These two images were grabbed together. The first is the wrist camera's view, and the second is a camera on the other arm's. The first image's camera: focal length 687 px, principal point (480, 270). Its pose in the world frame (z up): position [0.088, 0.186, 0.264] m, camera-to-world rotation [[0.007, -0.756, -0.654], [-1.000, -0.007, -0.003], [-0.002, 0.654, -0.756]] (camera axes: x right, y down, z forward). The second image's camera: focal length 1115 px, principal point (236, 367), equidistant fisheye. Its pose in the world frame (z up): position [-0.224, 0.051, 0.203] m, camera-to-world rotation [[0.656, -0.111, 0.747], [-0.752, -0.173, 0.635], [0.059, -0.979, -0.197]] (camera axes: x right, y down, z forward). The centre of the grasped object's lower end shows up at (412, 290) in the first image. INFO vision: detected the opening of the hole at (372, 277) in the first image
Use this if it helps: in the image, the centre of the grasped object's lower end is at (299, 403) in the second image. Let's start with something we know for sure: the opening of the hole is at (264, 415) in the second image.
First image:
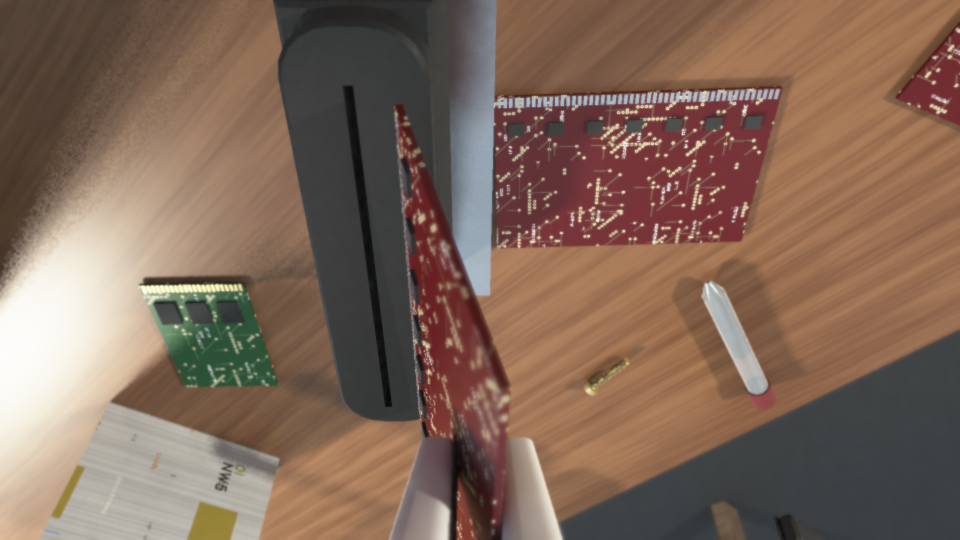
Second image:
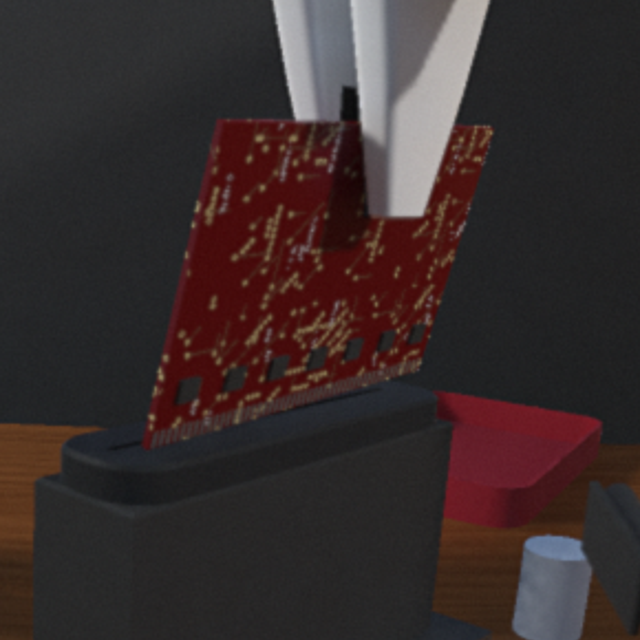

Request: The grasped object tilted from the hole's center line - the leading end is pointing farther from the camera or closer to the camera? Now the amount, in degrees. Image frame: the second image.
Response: farther, 12 deg
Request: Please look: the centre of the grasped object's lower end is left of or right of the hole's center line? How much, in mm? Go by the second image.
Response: right, 8.1 mm
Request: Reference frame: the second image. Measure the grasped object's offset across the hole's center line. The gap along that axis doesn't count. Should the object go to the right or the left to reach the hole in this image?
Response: The left
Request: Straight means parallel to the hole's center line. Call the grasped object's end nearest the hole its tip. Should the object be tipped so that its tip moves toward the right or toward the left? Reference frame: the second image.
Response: Its tip should move toward the right.
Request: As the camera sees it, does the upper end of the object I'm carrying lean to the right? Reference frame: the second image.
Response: Yes
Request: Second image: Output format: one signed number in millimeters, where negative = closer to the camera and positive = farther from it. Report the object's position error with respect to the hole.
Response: -6.0
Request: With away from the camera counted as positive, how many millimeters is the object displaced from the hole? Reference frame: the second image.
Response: -6.0 mm
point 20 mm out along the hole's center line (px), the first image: (361, 338)
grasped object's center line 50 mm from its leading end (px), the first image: (466, 475)
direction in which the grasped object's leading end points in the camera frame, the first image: [-0.27, -0.67, 0.69]
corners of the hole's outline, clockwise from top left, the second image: (113, 446), (373, 388), (379, 390), (120, 448)
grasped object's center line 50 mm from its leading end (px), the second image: (357, 200)
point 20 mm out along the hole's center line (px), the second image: (269, 332)
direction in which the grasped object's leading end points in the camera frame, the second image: [-0.23, 0.89, 0.40]
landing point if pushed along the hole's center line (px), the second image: (298, 423)
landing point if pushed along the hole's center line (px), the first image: (413, 277)
